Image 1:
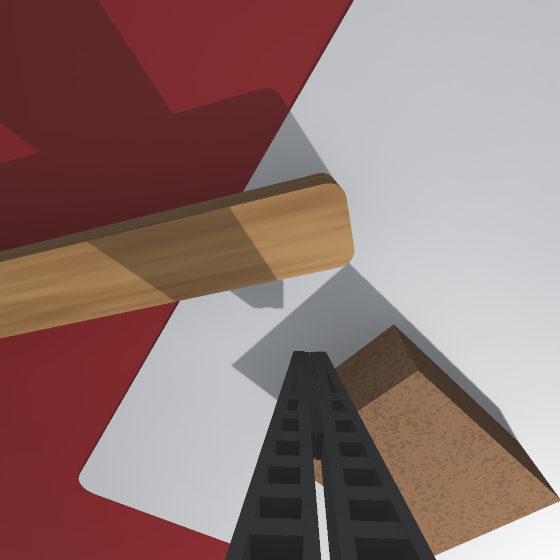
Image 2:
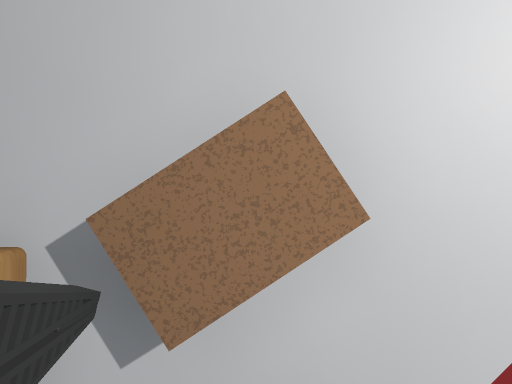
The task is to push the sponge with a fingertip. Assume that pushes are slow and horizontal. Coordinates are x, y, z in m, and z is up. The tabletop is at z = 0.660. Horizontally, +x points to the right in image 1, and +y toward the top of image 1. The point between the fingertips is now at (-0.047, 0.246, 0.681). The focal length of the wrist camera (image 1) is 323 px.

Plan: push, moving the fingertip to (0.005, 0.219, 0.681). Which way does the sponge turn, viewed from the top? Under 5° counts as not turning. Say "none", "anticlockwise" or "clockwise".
clockwise

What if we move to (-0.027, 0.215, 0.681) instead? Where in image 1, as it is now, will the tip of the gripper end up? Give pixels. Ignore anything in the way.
(352, 420)

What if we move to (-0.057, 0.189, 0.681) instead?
(284, 457)

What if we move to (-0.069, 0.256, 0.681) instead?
(254, 343)

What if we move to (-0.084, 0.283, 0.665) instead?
(218, 265)

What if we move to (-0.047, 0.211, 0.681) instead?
(306, 425)
